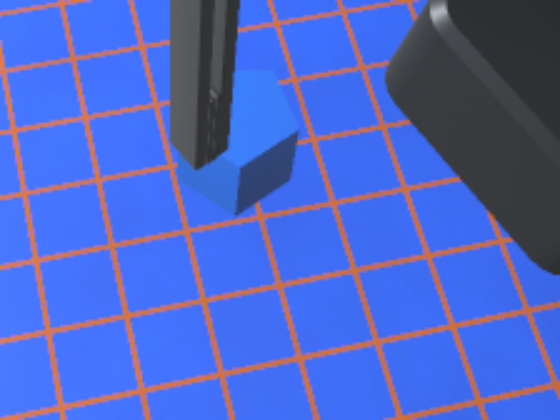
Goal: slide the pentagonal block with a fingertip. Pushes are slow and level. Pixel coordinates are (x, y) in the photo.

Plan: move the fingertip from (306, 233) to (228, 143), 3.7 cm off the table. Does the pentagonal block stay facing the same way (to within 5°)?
No.
